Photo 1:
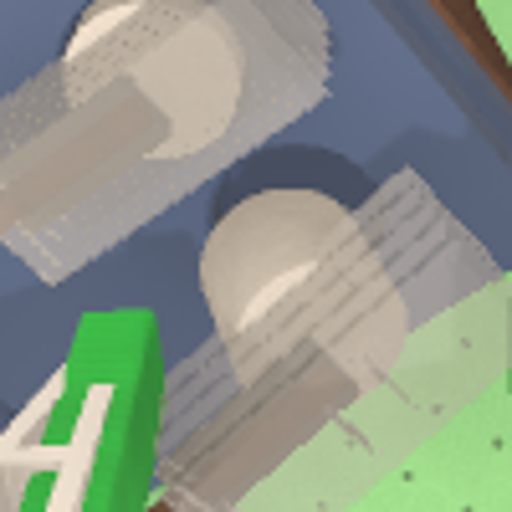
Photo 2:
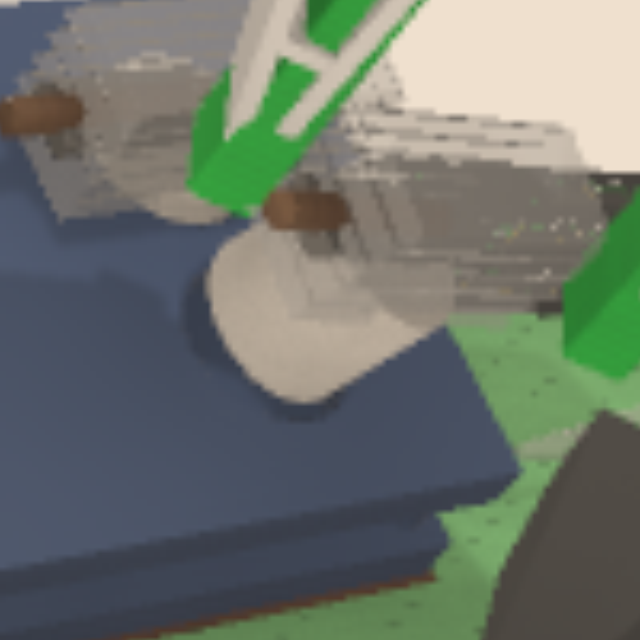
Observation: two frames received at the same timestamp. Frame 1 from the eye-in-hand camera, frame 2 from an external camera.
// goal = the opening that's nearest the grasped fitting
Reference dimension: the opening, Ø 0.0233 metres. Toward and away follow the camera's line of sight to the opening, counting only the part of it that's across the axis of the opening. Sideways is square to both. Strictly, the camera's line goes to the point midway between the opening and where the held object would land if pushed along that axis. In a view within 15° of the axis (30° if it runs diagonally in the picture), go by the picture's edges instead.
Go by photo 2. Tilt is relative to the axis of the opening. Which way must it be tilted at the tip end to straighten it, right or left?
right

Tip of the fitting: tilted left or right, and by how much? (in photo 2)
Left by 14°

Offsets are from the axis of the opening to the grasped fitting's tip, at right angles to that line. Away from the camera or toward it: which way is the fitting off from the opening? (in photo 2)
toward

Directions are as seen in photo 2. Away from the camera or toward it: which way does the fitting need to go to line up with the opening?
away

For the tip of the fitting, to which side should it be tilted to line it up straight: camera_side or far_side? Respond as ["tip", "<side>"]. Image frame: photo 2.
["tip", "far_side"]

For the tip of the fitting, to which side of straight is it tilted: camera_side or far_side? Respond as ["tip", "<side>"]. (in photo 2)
["tip", "camera_side"]
